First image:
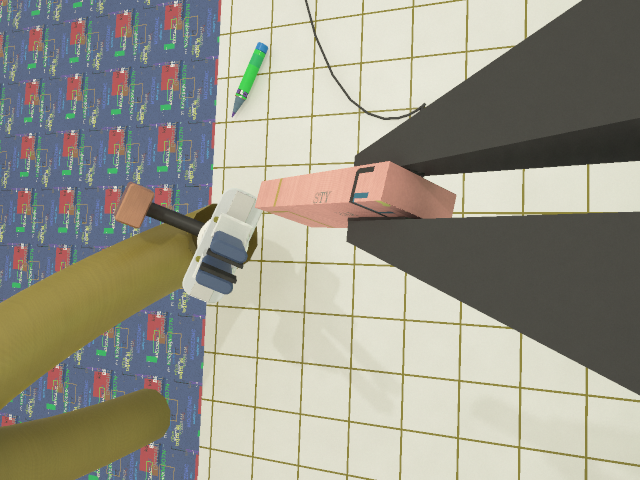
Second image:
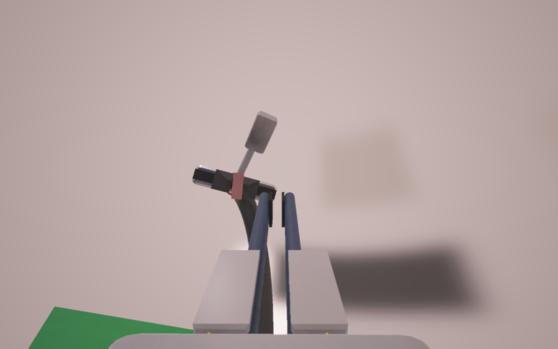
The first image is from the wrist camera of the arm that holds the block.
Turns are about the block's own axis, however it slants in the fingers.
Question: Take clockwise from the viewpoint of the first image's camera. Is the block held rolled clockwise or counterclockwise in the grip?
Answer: clockwise
